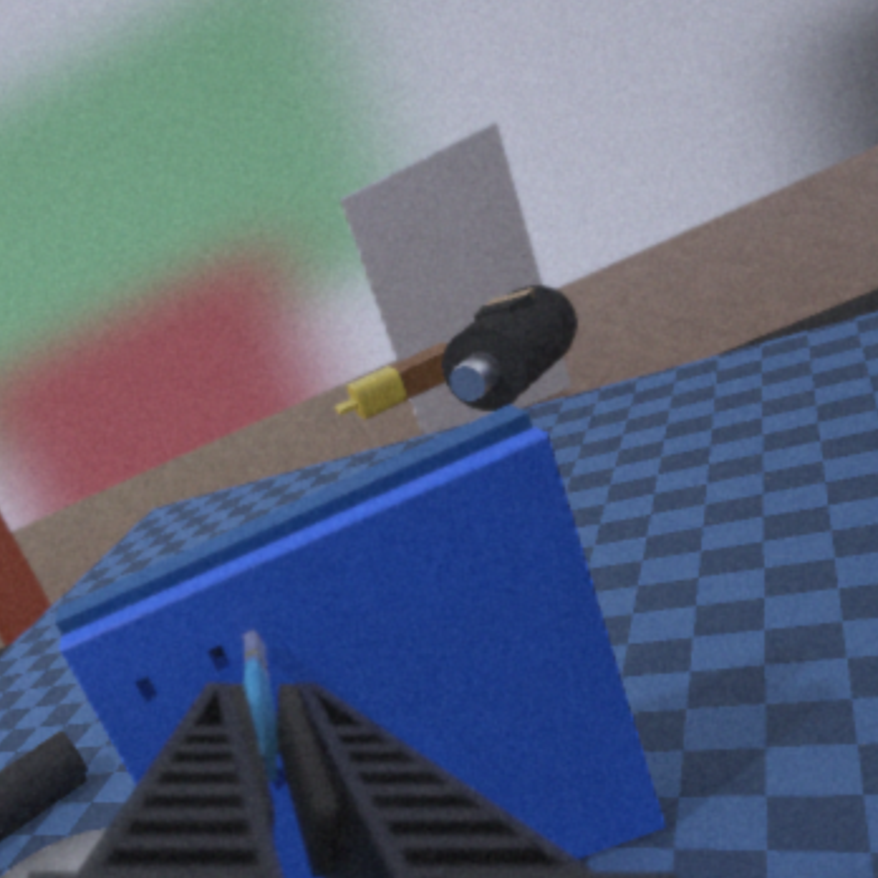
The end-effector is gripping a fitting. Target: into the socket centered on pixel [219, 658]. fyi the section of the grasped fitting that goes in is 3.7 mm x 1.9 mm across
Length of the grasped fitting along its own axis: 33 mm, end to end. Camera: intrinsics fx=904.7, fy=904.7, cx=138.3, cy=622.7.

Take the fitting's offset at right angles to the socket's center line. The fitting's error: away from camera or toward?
Toward the camera.

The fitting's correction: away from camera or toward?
Away from the camera.

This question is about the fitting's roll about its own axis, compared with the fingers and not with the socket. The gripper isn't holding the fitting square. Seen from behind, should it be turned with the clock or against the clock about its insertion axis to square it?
It should be turned with the clock.

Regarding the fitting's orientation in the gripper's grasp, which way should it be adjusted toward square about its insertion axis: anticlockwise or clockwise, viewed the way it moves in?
Clockwise

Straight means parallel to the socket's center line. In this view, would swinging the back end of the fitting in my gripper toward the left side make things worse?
Yes

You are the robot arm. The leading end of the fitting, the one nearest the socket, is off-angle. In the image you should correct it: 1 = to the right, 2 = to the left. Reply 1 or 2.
2

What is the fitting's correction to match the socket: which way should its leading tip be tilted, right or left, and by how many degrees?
Left, 5 degrees

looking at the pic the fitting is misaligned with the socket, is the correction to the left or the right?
to the left

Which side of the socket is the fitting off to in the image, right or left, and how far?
Right, 5.9 mm

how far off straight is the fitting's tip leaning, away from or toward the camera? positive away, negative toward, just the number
-3°

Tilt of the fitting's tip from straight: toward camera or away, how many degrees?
Toward, 3°

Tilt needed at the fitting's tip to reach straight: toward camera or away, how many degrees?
Away, 3°
